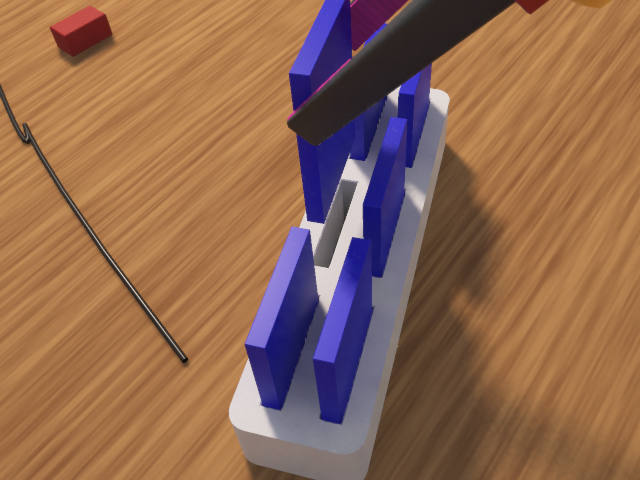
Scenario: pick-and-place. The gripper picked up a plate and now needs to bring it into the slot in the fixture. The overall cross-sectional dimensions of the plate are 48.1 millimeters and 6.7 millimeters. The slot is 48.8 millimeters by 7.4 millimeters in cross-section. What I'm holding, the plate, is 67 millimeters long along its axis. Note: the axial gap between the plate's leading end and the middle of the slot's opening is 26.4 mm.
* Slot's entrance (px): (335, 221)
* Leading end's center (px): (332, 177)
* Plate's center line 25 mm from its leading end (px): (328, 129)
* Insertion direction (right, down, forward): [0.06, 0.64, 0.77]
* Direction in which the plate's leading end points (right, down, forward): [0.06, 0.64, 0.77]
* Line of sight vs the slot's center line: 41°
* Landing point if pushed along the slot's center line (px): (335, 221)
